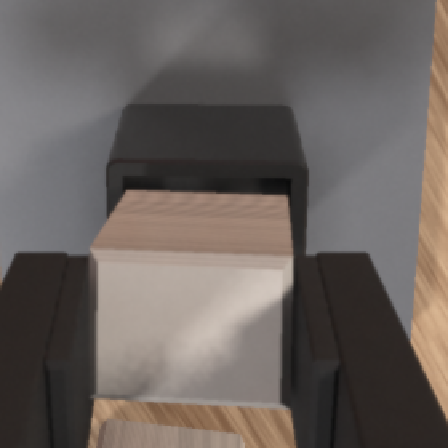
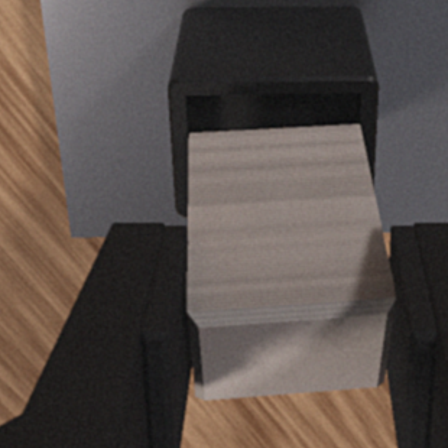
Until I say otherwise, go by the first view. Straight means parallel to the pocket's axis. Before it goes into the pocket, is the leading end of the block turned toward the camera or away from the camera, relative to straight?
away
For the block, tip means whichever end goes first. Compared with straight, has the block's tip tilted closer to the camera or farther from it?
Farther from the camera.
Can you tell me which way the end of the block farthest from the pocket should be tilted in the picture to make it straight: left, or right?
Right
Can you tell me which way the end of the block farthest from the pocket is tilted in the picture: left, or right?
Left
